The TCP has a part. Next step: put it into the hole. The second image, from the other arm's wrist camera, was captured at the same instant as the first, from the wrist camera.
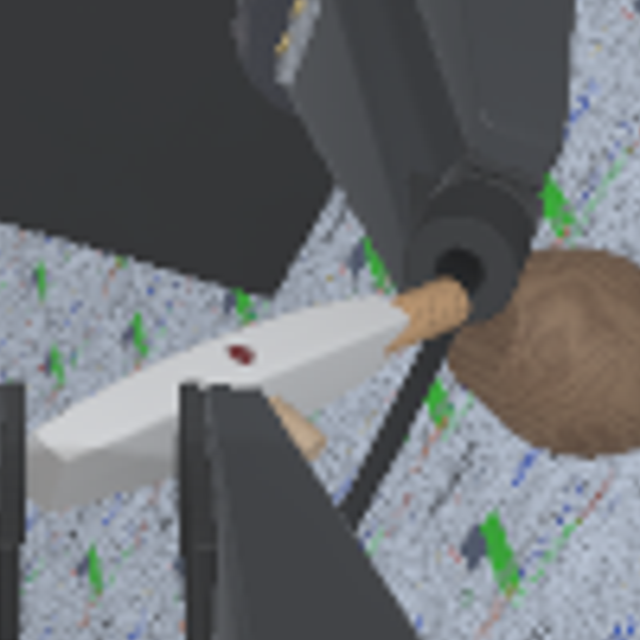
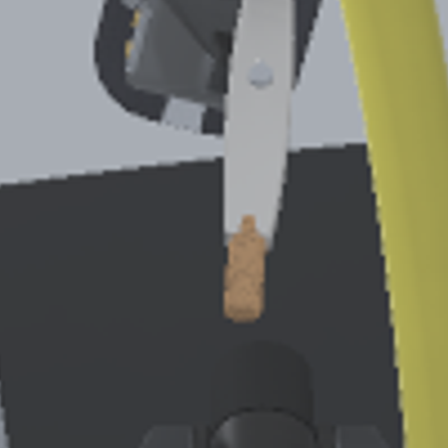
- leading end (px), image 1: (449, 302)
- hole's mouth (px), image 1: (459, 272)
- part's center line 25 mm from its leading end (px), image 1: (311, 359)
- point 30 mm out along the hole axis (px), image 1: (409, 378)
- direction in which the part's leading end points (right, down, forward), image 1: [0.71, -0.32, 0.62]
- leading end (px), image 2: (241, 313)
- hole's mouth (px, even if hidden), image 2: (261, 376)
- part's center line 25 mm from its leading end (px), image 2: (253, 172)
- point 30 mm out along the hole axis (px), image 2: (259, 249)
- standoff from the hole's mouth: 14.6 mm
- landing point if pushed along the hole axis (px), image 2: (241, 378)
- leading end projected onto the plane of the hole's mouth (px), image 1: (471, 254)
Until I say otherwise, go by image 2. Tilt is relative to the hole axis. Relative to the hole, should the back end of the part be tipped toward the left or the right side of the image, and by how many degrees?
Toward the left side, 5 degrees
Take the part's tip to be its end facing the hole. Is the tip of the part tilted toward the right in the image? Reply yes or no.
no
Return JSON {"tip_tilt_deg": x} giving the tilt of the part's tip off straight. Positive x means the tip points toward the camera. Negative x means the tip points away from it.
{"tip_tilt_deg": -25}
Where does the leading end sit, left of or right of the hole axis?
left
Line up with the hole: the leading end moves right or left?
right
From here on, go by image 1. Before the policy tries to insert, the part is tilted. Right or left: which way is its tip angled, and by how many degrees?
Right, 25 degrees
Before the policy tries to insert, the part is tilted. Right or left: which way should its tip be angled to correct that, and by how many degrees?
Left, 25 degrees
